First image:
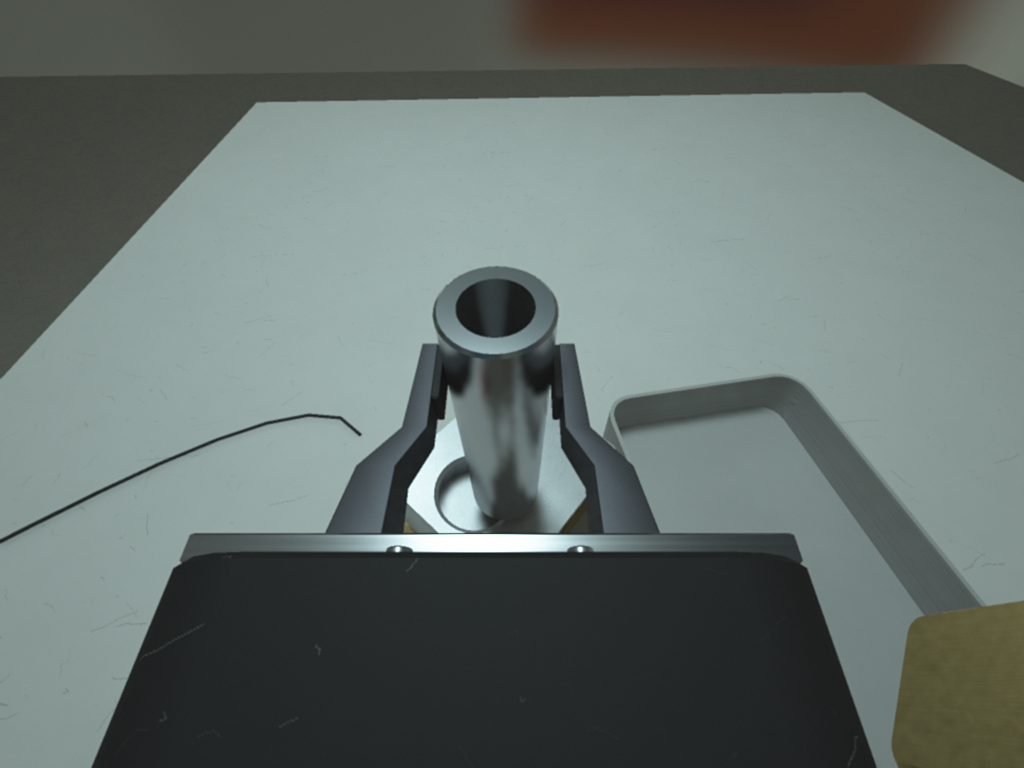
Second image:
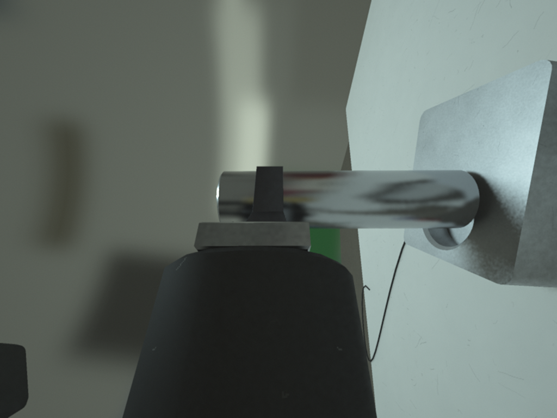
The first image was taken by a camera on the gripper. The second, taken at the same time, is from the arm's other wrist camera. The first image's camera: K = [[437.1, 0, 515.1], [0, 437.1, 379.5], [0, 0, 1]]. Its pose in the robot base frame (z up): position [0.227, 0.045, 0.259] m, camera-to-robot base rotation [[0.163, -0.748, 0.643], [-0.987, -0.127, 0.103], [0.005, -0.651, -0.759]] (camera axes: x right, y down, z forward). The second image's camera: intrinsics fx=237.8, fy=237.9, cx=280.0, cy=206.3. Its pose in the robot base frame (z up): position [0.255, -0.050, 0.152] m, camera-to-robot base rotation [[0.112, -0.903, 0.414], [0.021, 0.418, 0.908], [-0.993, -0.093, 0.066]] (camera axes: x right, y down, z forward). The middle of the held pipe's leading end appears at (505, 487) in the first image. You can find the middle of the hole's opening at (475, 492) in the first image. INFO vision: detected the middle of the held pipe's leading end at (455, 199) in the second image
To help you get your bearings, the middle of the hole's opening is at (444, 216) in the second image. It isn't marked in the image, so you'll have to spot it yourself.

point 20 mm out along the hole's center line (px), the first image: (477, 475)
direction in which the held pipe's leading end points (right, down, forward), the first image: [0.00, 0.56, 0.83]
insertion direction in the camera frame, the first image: [-0.12, 0.57, 0.81]
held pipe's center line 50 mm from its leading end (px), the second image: (361, 199)
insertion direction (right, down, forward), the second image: [0.99, 0.08, 0.08]
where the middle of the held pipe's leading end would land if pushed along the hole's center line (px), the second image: (461, 199)
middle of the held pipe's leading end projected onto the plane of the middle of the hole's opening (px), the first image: (504, 490)

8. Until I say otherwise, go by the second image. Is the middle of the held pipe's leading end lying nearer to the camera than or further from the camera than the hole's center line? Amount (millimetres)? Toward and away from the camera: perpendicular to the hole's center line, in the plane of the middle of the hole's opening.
nearer, 10 mm

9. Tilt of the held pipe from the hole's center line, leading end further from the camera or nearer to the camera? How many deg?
nearer, 5 degrees

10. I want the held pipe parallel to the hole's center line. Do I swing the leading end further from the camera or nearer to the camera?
further

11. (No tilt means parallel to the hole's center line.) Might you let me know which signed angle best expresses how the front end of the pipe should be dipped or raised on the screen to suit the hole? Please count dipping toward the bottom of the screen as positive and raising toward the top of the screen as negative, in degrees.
+5°
